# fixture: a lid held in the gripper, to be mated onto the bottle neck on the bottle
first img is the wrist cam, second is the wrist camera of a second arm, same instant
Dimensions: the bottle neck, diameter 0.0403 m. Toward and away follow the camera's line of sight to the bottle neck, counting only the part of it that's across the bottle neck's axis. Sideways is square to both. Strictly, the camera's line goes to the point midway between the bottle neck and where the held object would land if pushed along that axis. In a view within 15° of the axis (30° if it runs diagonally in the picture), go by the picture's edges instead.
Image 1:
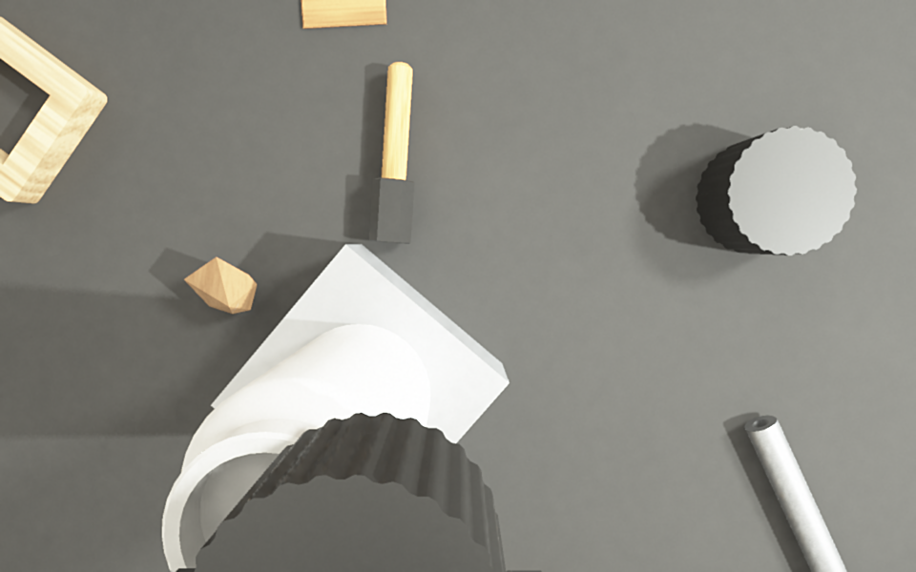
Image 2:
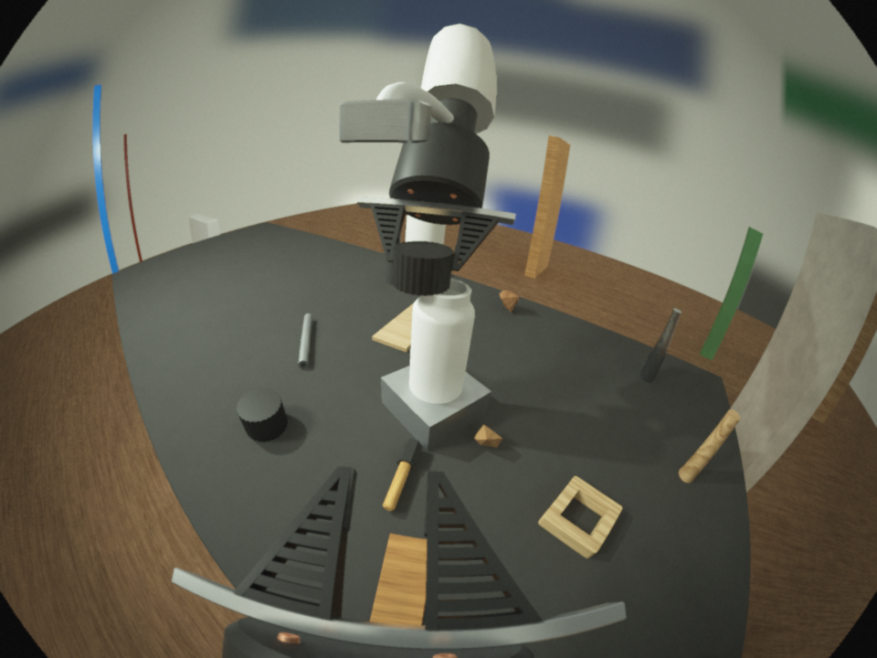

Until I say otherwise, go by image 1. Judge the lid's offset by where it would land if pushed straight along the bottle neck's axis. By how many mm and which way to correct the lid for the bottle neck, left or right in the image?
18 mm left

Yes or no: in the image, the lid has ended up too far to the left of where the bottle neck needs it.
No

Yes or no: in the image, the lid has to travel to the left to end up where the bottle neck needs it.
Yes

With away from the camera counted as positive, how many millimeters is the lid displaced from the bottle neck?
-10 mm
